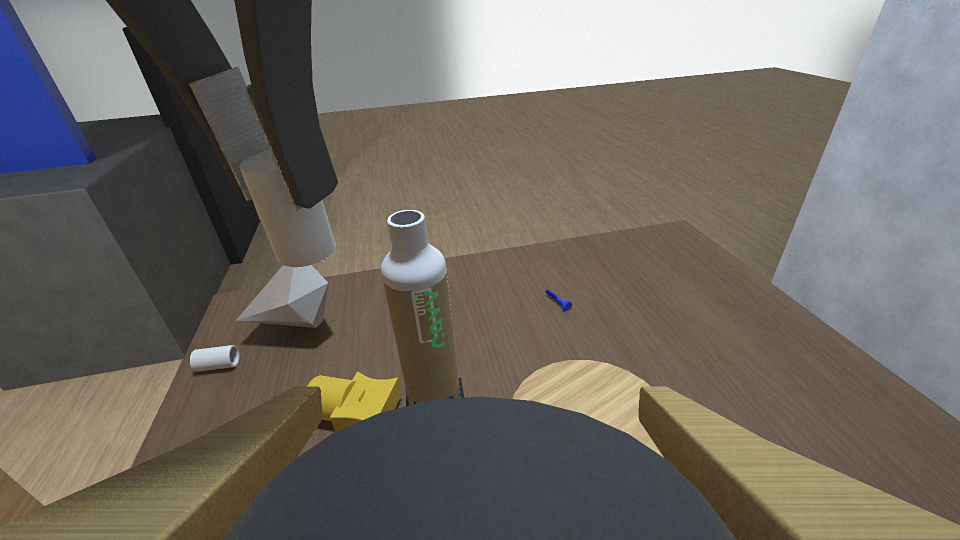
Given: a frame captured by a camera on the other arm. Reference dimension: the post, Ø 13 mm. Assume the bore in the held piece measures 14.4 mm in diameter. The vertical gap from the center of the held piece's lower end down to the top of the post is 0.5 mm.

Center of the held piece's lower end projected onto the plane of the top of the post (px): (307, 252)
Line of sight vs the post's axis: 64°
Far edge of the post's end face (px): (402, 210)
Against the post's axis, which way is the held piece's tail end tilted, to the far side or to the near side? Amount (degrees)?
Near side, 2°
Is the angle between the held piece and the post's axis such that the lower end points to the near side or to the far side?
Far side
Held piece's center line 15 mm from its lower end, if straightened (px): (292, 206)
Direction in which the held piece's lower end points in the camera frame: [0.05, 0.80, 0.59]
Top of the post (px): (405, 217)
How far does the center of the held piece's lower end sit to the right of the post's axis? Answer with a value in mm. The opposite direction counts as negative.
-33.0
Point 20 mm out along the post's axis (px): (396, 161)
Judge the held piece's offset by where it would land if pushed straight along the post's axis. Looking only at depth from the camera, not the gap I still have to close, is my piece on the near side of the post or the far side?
It's on the near side.
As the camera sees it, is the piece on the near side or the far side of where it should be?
the near side
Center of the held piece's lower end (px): (306, 251)
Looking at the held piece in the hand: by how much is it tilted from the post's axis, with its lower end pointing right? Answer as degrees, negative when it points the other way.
1
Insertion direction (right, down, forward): [0.05, 0.83, 0.56]
